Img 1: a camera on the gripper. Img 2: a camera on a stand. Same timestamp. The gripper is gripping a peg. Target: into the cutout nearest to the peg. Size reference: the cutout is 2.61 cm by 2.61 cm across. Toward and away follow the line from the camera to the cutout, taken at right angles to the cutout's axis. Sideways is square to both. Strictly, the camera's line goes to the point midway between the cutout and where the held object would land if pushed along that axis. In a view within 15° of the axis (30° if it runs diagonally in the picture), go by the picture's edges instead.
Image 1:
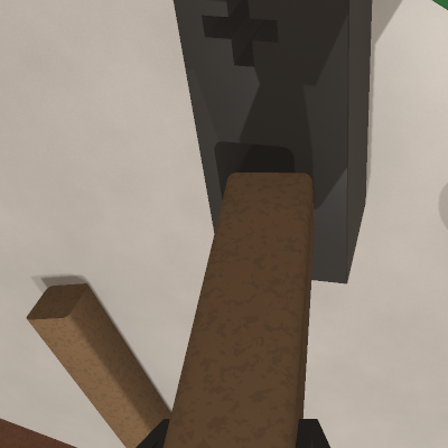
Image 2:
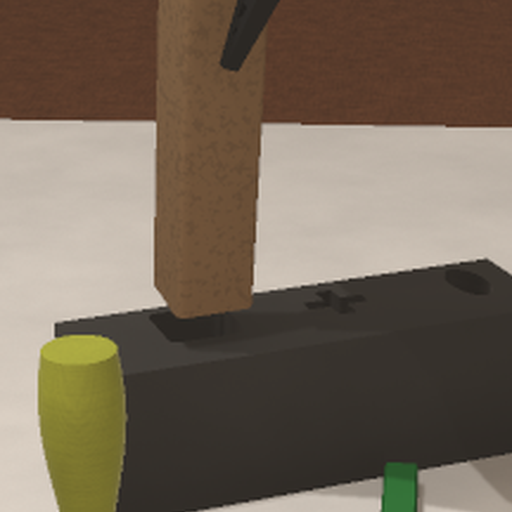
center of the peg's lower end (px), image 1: [272, 207]
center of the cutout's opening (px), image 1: [256, 179]
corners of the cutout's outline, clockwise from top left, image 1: [212, 140], [293, 147], [297, 215], [223, 207]
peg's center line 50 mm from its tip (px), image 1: [256, 323]
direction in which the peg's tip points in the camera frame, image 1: [0.00, -0.70, 0.71]
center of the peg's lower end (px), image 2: [202, 293]
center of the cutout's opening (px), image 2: [196, 323]
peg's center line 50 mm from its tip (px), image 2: [207, 148]
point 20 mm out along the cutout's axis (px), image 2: [195, 265]
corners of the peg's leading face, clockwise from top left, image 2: [150, 280], [226, 269], [254, 307], [177, 319]
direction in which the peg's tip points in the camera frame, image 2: [-0.02, 0.81, 0.58]
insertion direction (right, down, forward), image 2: [0.02, 0.89, 0.46]
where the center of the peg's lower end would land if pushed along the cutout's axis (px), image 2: [203, 332]
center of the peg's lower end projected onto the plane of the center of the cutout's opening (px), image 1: [282, 183]
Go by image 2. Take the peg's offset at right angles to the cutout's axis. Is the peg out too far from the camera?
No
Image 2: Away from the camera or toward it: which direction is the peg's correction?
Away from the camera.
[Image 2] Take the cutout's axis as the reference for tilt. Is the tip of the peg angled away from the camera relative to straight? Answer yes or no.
yes
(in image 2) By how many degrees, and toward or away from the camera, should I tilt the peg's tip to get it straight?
8 degrees, toward the camera.
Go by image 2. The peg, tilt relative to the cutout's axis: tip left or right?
left
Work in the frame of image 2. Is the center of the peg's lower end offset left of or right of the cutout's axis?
right
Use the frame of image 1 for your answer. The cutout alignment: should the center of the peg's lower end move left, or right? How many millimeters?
left, 8.2 mm
